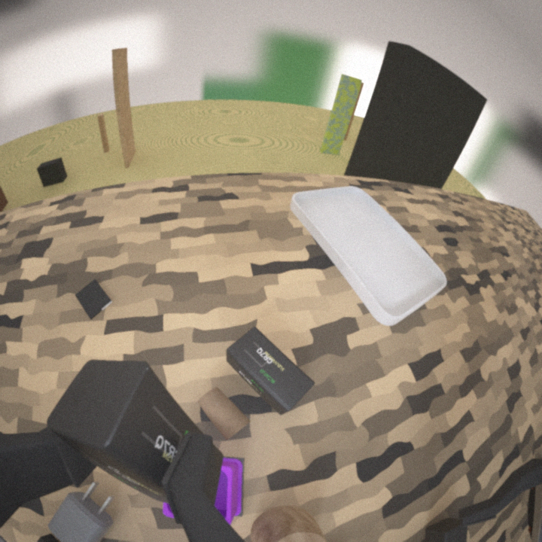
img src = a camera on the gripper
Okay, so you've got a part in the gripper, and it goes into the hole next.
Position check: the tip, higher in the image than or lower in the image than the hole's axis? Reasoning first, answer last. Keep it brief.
Tip at (187, 477), hole at (196, 493)
Gap along the axis ≈ 33.7 mm
Pushed straight in, it lands at (208, 469)
Its miss has a component of 25.9 px toward the top of the picture
Scale that way ≈ 1.81 px/mm
Offset = 25.9 / 1.81 = 14.3 mm
Final answer: Higher

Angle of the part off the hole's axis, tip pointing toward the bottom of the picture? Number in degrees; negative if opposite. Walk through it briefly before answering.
Tip at (187, 477)
50 mm back along its center line: (96, 399)
If it were straight, that would be at (114, 499)
The difference has a component of 88.5 px toward the top of the picture
At about 4.29 px/mm, that's 88.5 / 4.29 = 20.6 mm
Its rear end leans asin(20.6 / 50) = 24° that way, so its tip points toward the bottom of the picture
Final answer: 24

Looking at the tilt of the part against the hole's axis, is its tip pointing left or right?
Right

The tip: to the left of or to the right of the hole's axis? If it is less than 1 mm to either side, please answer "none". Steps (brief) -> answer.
Tip at (187, 477), hole at (196, 493)
Gap along the axis ≈ 33.7 mm
Pushed straight in, it lands at (208, 469)
Its miss has a component of 10.9 px right
Scale that way ≈ 2.02 px/mm
Offset = 10.9 / 2.02 = 5.4 mm
Final answer: Right

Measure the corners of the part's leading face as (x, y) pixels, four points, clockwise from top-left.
(169, 446), (223, 452), (212, 512), (152, 498)

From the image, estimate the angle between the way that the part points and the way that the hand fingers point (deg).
65

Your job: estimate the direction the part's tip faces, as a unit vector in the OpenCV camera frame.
[0.22, 0.88, 0.43]

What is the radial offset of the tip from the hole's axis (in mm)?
15.3
